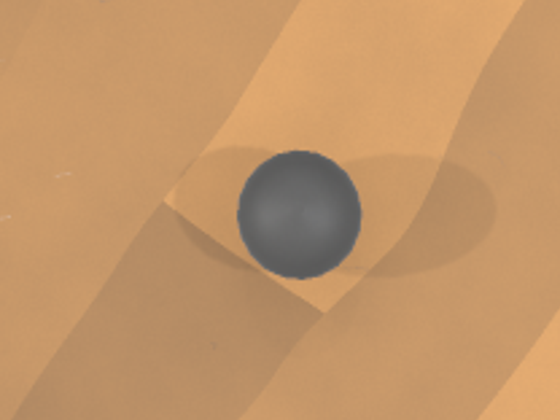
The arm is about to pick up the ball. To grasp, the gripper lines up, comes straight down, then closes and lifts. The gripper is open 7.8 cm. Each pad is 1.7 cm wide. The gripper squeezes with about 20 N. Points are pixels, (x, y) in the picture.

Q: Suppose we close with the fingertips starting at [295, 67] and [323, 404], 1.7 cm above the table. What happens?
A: It's held firmly, and lifts cleanly.
